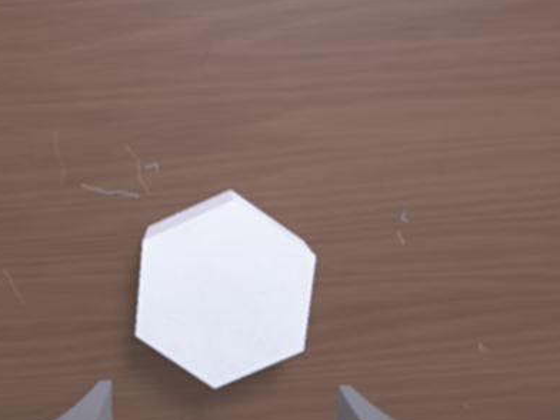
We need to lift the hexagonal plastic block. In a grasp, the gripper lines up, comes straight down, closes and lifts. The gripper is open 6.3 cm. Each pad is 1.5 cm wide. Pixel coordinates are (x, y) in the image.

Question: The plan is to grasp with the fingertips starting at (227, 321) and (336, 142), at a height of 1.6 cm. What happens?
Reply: A finger hits the hexagonal plastic block on the way in.
